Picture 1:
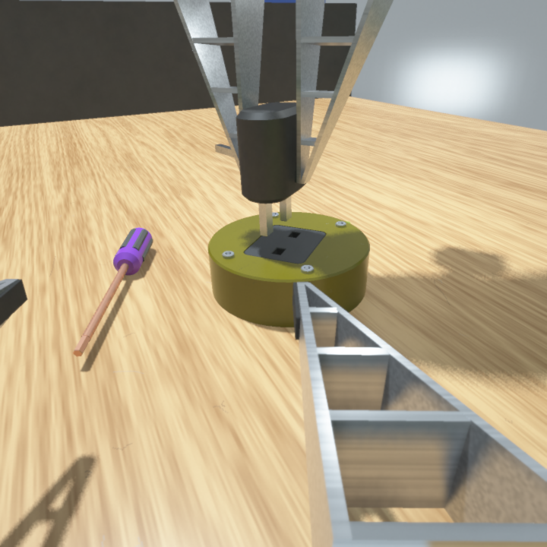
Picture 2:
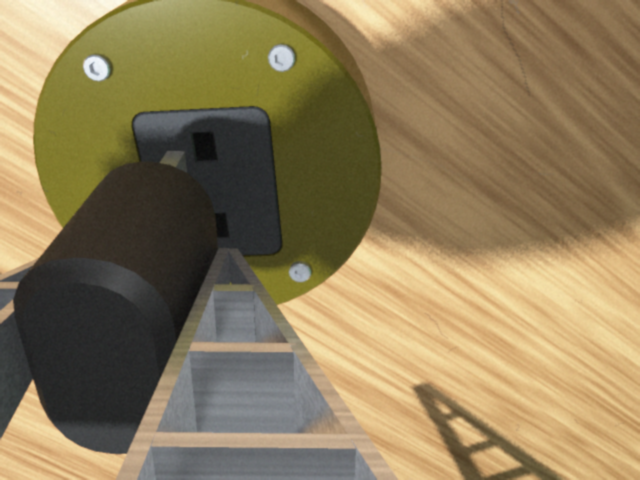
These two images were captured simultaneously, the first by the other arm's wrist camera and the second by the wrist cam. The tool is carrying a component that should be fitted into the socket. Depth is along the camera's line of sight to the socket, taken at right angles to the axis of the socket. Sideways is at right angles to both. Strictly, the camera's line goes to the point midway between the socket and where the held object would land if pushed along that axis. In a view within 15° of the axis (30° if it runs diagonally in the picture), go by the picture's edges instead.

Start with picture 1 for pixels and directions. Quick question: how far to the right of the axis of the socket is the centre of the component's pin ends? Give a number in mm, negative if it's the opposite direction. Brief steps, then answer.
Leading end at (276, 226), socket at (286, 242)
Gap along the axis ≈ 8.3 mm
Pushed straight in, it lands at (277, 241)
Its miss has a component of 9.6 px to the left
Scale that way ≈ 1.88 px/mm
Offset = 9.6 / 1.88 = 5.1 mm
=> -5.1
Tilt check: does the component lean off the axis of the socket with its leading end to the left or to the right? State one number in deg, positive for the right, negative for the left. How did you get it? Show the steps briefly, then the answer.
Leading end at (276, 226)
50 mm back along its center line: (273, 127)
If it were straight, that would be at (274, 127)
The difference has a component of 1.7 px to the left
At about 2.14 px/mm, that's 1.7 / 2.14 = 0.8 mm
Its tail end leans asin(0.8 / 50) = 1° that way, so its leading end points to the right
=> 1
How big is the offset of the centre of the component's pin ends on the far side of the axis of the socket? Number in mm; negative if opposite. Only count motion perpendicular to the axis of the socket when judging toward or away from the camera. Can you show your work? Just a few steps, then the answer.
Picture 1: leading end at (276, 226), socket at (286, 242)
Picture 2: leading end at (182, 205), socket at (211, 188)
Let g be the gap along the axis, d the offset away from picture 1's camera, and s the offset to the right in picture 1
s ≈ -5.1 mm
In picture 1 it looks 8.3 mm out along the axis: 0.91 g + 0.42 d + 0.01 s = 8.3
In picture 2 it looks 6.2 mm out along the axis: 0.47 g - 0.57 d - 0.67 s = 6.2
Solving: g = 8.3 mm, d = 1.9 mm
=> 1.9
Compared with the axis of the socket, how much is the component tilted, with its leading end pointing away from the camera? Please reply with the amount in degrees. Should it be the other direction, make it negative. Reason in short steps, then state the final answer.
If it were straight, the component would be seen about 67° from end-on
It's seen about 68° from end-on
Its tail end leans 68 - 67 = 1° further from the camera, so its leading end points nearer to the camera
=> -1
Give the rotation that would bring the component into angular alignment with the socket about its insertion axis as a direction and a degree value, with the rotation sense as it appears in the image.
anticlockwise 4 deg
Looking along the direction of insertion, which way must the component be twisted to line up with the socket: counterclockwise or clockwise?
counterclockwise
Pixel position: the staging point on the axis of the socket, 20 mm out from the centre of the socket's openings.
(286, 206)
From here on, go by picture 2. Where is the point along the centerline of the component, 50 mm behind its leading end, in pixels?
(116, 340)
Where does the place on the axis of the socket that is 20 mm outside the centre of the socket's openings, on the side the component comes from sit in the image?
(196, 227)
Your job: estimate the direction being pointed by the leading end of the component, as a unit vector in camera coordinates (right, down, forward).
[0.03, -0.51, 0.86]
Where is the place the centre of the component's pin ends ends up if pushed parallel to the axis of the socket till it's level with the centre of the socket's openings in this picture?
(189, 190)
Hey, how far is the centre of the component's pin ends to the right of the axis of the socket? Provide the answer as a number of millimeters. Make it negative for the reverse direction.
-4.7
